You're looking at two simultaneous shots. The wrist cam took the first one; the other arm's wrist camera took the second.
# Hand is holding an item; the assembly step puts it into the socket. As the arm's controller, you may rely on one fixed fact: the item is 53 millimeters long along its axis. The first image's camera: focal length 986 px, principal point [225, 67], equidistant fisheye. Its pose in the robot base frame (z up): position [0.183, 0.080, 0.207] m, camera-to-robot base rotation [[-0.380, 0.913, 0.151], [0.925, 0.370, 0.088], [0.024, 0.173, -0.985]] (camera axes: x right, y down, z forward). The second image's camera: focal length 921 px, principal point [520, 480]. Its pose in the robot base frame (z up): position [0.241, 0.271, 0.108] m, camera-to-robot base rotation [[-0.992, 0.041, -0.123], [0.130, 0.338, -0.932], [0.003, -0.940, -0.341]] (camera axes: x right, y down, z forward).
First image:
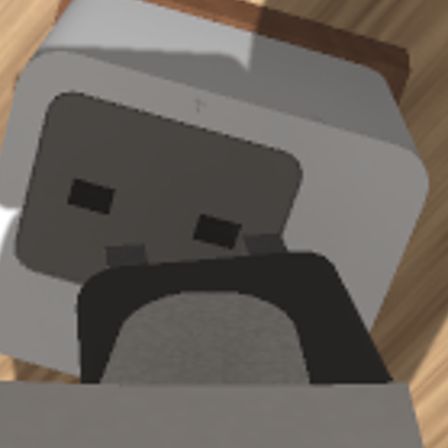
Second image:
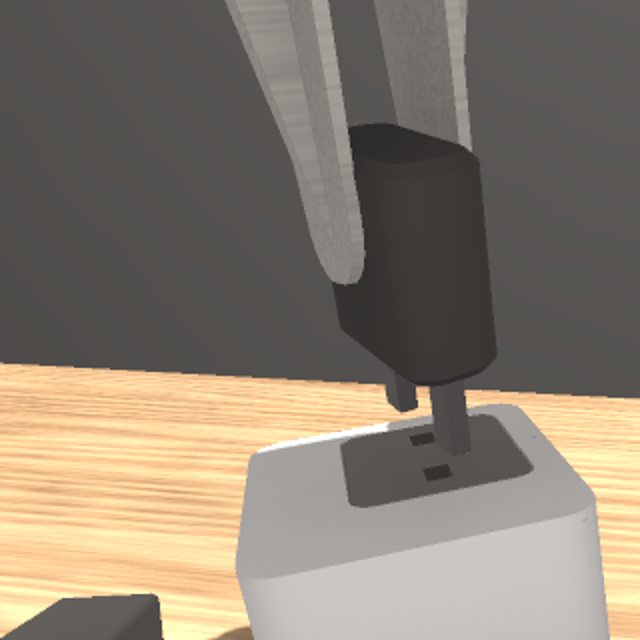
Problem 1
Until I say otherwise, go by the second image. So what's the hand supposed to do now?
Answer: Tilt the item's tail end 10° farther from the camera, pivoting on its tip. Roll it 17° clockwise, as seen from its tail end. Move the item 7 mm farther from the camera. Then push it straight in.
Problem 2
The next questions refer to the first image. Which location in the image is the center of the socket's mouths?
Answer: [154, 214]
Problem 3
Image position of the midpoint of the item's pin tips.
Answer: [193, 249]
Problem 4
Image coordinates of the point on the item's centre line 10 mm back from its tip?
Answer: [202, 281]
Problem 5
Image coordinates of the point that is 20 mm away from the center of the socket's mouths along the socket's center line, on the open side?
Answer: [143, 271]
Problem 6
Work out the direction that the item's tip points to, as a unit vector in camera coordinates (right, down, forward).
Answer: [-0.16, -0.33, 0.93]
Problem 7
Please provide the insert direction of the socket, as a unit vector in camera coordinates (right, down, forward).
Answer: [0.01, -0.29, 0.96]
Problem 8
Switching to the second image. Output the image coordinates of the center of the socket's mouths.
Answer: [429, 454]
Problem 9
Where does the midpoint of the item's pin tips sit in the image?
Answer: [427, 427]
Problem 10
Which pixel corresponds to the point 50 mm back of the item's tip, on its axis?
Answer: [389, 158]
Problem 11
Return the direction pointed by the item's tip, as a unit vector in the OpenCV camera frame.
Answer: [0.07, 0.85, 0.52]
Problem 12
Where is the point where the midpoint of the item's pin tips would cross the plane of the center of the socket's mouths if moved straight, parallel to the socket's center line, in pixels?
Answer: [434, 466]
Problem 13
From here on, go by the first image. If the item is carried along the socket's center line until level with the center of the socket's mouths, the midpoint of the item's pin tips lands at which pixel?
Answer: [195, 226]
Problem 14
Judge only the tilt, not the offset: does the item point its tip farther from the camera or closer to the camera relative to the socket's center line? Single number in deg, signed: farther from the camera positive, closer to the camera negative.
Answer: -1
